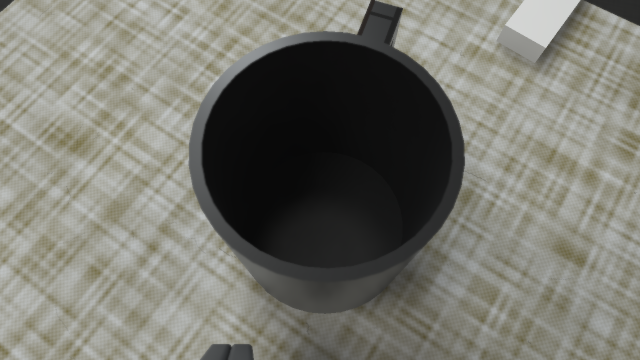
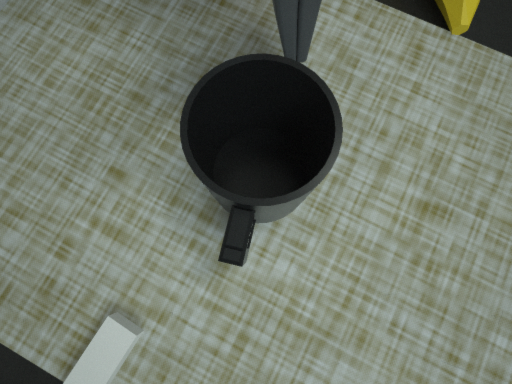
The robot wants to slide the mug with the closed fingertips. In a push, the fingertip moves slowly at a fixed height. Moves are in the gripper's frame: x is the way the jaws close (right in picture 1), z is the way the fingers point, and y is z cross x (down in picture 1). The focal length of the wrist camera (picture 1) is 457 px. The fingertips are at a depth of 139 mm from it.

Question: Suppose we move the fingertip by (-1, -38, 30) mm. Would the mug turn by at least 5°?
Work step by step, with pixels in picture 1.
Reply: The push goes from (232, 350) to (240, 200).
In picture 1, it goes mostly up.
The center of mass is at (330, 185). Projected to the push's height, it's at (331, 168).
The push's line passes left of the center of mass.
Pushing up, left of the center of mass, turns it clockwise.
Answer: Yes.
